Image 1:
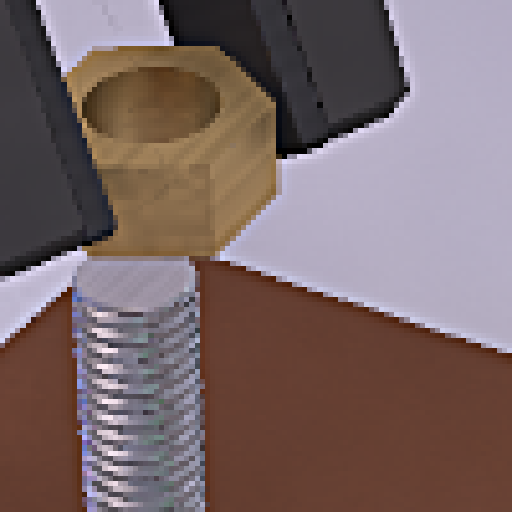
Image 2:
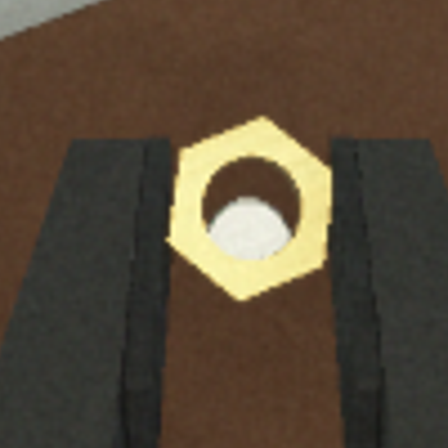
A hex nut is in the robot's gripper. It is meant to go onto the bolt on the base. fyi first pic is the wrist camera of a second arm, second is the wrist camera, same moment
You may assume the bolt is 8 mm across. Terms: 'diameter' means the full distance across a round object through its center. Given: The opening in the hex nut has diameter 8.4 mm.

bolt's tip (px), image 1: (133, 274)
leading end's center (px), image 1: (157, 198)
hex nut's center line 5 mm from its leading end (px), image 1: (153, 129)
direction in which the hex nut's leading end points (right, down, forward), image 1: [0.04, 0.88, 0.47]
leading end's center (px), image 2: (249, 209)
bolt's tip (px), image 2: (248, 244)
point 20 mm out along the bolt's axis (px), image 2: (248, 250)
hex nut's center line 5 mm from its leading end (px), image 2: (251, 208)
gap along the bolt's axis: 7 mm
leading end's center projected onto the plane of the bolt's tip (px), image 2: (248, 209)
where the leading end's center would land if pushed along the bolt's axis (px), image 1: (161, 296)
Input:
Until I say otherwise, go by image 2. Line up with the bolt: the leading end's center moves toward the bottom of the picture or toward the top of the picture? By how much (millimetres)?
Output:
3 mm down
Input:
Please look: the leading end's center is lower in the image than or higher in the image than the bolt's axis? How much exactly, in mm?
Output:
3 mm higher
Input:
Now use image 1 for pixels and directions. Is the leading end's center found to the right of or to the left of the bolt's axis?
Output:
right
